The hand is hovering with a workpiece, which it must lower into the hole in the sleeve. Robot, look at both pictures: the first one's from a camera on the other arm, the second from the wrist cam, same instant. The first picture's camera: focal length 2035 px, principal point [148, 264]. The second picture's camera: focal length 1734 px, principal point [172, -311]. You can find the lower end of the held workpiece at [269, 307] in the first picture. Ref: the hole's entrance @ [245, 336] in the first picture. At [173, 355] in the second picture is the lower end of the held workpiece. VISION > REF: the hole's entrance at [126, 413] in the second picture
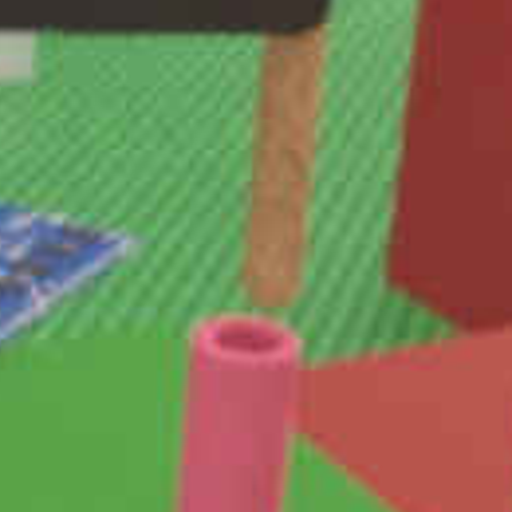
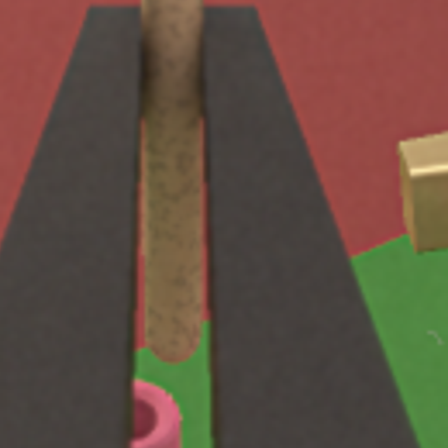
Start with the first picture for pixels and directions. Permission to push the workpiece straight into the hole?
No. Shift the workpiece 1.6 mm left and 3.9 mm to the far side. Then slide it straight in.
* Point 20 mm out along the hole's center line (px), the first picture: [268, 105]
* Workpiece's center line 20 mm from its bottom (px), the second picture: [172, 148]
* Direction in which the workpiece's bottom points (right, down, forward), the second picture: [0.00, 0.95, 0.32]
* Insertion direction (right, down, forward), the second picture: [0.00, 0.95, 0.31]
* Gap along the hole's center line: 4.5 mm
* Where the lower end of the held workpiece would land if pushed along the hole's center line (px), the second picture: [173, 400]
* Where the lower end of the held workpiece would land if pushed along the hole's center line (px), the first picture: [263, 358]
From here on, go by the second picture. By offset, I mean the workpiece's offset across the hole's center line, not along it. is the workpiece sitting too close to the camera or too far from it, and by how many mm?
too far from the camera, 1.6 mm
